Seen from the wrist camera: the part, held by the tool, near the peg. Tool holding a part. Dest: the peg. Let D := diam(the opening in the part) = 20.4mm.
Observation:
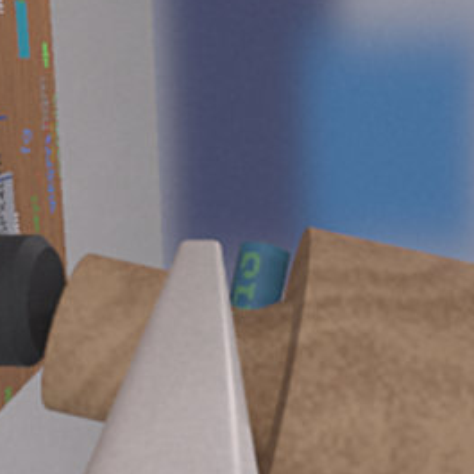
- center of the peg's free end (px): (48, 299)
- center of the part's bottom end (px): (69, 329)
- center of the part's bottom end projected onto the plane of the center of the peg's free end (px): (51, 329)
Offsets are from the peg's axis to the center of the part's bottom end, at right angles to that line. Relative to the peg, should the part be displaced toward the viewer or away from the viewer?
Toward the viewer
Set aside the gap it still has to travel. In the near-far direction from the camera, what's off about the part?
It's too far from the camera.
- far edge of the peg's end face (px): (66, 300)
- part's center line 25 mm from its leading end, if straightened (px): (230, 330)
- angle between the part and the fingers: 82.4°
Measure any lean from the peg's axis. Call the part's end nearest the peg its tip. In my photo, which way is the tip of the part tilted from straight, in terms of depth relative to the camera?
Toward the camera
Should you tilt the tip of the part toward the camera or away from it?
away
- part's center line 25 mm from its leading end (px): (227, 365)
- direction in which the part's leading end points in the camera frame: [-0.98, -0.21, 0.02]
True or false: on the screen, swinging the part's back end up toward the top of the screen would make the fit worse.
False
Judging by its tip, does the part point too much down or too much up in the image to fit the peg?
up
